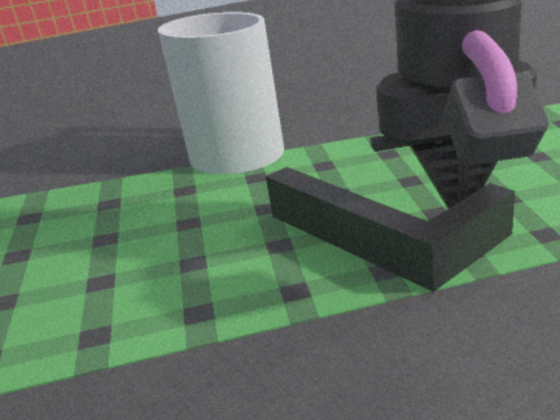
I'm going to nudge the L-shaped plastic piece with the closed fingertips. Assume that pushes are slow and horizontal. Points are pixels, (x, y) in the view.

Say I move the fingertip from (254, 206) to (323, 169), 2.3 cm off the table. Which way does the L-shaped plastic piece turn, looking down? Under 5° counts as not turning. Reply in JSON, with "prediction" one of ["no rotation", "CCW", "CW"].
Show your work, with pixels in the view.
In the view, it goes mostly right.
The center of mass is at (388, 224). Projected to the push's height, it's at (387, 213).
The push's line passes above the center of mass.
Pushing right, above the center of mass, turns it clockwise.
Answer: {"prediction": "CW"}
